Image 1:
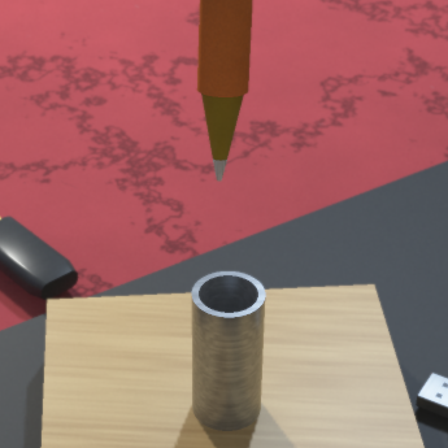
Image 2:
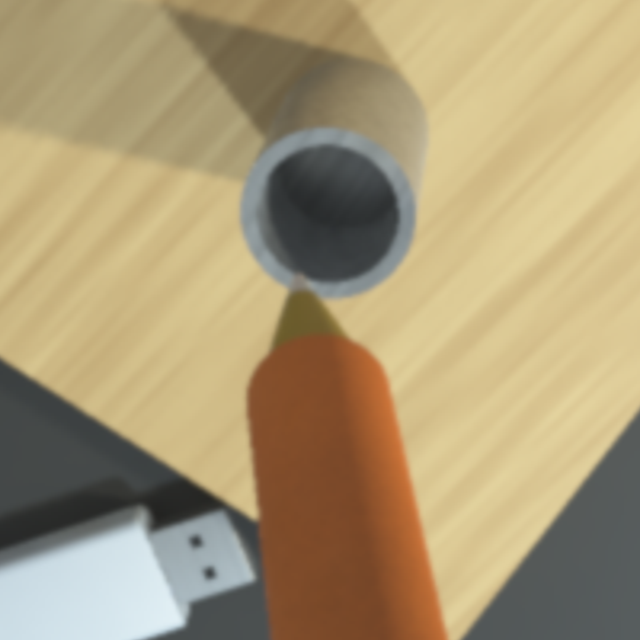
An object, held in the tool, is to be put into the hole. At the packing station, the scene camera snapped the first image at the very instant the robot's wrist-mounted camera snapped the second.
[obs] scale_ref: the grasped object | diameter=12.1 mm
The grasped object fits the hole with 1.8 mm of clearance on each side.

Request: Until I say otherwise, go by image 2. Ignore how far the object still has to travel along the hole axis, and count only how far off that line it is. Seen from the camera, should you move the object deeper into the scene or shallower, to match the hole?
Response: Deeper
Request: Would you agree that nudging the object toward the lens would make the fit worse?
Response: Yes
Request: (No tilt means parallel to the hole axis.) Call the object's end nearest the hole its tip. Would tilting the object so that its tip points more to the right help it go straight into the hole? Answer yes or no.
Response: yes
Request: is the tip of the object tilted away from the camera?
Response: no
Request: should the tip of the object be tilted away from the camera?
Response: yes
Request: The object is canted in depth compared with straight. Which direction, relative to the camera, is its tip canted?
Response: Toward the camera
